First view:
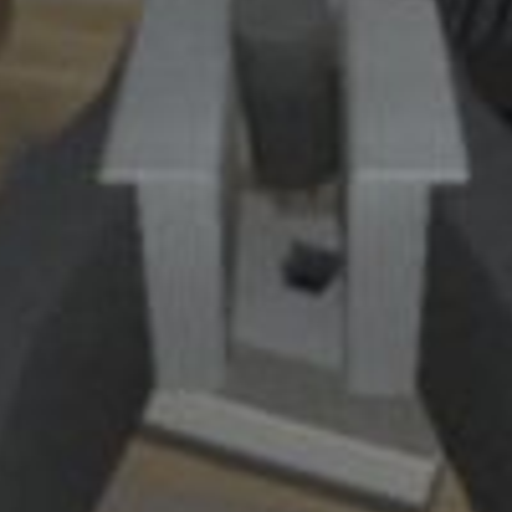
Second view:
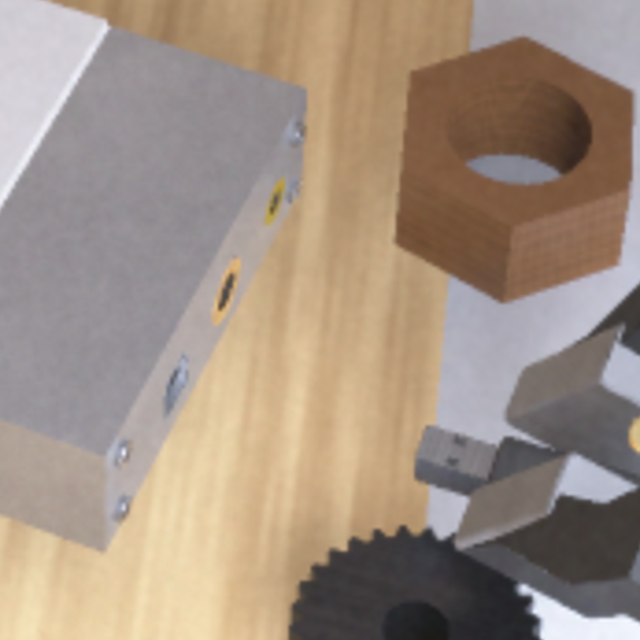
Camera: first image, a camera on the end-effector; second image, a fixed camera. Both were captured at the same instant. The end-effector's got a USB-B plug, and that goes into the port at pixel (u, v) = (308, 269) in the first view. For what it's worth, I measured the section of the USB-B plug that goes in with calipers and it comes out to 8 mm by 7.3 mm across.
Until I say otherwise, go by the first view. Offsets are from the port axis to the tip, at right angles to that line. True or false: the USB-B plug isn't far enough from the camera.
True

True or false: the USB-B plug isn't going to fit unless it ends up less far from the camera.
False

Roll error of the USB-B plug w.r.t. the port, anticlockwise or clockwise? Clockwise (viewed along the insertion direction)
Anticlockwise

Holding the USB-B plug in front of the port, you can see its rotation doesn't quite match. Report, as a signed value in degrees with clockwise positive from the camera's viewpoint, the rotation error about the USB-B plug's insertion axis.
-18 degrees

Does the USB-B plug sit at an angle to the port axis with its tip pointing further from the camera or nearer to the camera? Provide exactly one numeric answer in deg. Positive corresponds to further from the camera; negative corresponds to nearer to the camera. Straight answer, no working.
0

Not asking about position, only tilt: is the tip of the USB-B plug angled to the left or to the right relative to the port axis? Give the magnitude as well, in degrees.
2° right

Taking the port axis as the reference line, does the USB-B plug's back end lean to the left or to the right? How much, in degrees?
2° left

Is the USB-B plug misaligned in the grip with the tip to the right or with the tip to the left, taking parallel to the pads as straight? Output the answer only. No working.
Right
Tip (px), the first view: (300, 192)
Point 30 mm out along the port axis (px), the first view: (307, 180)
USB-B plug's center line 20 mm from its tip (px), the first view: (291, 111)
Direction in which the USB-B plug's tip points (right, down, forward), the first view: [0.05, 0.52, 0.85]
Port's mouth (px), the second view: (175, 384)
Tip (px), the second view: (421, 449)
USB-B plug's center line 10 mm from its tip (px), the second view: (483, 468)
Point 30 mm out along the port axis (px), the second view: (350, 446)
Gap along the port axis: 42.1 mm
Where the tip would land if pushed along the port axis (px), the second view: (171, 361)
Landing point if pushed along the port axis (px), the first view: (304, 316)

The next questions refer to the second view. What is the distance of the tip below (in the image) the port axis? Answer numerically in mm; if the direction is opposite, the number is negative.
-3.3
